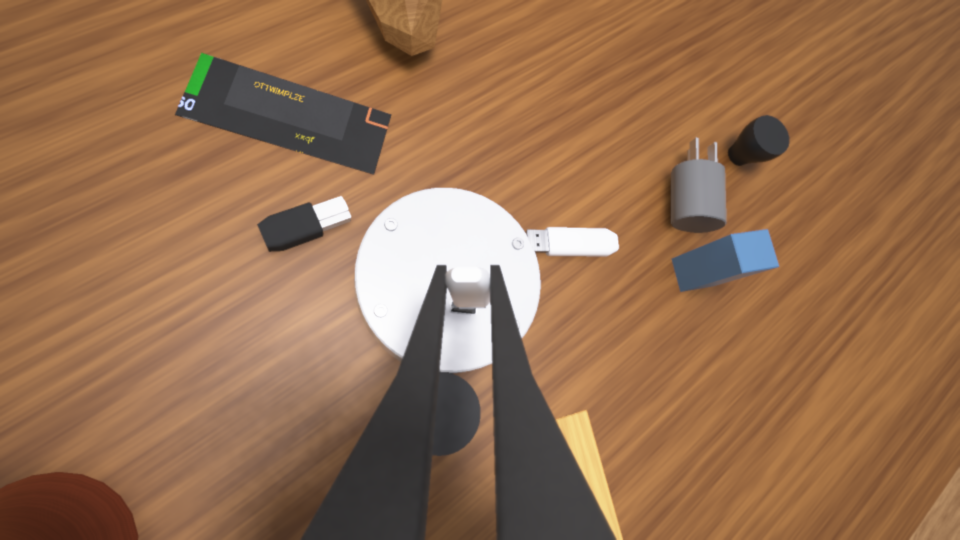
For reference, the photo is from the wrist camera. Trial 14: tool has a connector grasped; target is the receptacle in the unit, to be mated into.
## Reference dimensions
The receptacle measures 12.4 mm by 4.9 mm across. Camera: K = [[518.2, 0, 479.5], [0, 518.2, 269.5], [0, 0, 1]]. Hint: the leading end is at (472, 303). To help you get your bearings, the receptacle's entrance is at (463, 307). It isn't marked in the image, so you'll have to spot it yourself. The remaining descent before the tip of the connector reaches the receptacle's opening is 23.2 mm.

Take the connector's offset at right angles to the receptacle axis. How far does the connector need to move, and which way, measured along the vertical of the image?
2 mm toward the top
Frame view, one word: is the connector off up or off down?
down
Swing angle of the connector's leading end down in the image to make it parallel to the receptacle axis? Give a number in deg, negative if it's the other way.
-0.7
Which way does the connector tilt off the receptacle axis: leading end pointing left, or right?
Right
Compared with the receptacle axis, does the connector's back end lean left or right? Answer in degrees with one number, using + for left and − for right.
16.3
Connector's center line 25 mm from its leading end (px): (470, 292)
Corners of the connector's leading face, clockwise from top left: (459, 298), (486, 298), (486, 308), (459, 308)
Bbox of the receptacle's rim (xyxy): [450, 301, 476, 314]
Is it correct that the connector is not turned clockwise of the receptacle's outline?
Yes
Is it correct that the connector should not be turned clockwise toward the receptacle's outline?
No
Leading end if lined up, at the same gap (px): (475, 299)
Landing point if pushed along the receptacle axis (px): (461, 311)
